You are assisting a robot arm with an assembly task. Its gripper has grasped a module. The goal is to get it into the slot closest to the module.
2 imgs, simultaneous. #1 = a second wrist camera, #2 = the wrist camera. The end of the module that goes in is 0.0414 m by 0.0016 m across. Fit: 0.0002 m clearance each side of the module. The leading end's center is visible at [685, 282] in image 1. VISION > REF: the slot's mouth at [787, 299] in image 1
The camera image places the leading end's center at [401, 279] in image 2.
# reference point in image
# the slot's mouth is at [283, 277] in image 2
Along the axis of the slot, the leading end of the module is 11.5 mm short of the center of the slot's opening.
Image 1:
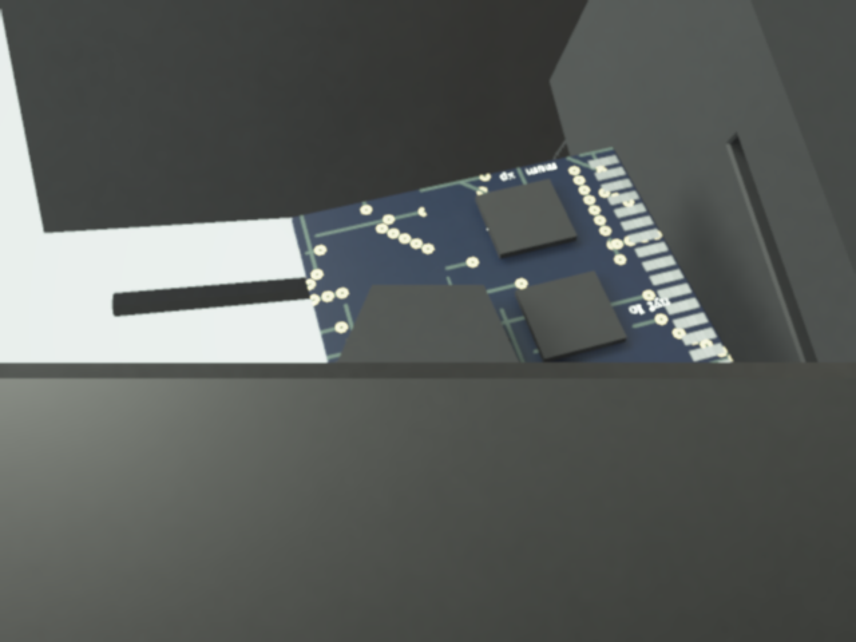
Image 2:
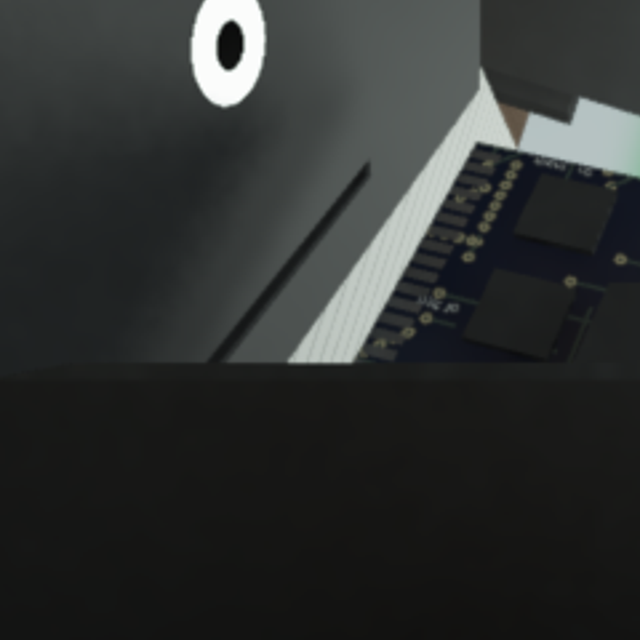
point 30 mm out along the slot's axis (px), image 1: [538, 333]
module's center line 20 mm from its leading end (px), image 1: [516, 324]
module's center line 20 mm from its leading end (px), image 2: [575, 323]
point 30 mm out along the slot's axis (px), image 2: [556, 347]
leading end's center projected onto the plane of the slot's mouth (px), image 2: [299, 254]
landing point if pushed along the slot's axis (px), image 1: [775, 270]

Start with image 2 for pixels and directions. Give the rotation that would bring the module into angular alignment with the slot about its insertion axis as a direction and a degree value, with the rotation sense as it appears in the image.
clockwise 13.9 deg

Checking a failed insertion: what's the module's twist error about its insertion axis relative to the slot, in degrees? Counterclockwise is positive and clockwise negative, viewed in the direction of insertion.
13.9°

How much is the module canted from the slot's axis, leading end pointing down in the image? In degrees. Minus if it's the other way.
0.0

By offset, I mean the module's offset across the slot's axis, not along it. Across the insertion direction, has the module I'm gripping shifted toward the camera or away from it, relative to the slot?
It has shifted away from the camera.

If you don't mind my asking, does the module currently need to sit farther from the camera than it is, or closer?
closer

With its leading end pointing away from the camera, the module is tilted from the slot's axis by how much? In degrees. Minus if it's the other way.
7.4

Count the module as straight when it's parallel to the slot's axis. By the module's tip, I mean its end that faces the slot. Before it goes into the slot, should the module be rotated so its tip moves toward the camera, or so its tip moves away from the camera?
It should be rotated so its tip moves toward the camera.

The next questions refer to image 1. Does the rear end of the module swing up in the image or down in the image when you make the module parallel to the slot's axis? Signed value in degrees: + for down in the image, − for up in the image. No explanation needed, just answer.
-6.4
